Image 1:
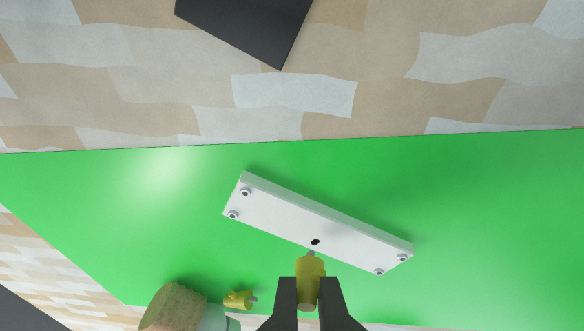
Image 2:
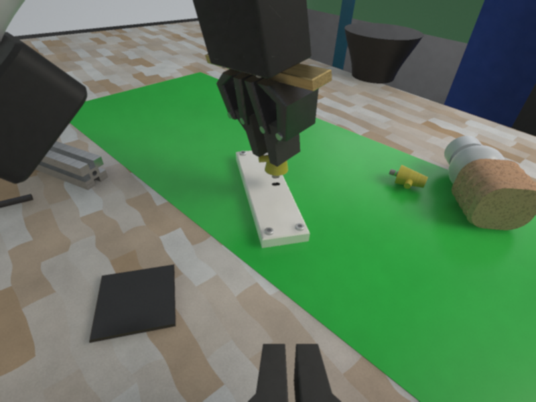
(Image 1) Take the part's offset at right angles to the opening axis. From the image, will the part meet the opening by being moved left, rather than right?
No
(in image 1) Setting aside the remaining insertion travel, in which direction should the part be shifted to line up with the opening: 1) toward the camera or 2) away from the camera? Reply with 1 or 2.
2
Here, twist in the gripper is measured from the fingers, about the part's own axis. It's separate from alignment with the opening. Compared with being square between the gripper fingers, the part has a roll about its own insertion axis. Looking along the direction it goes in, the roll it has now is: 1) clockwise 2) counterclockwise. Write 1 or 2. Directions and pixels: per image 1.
1
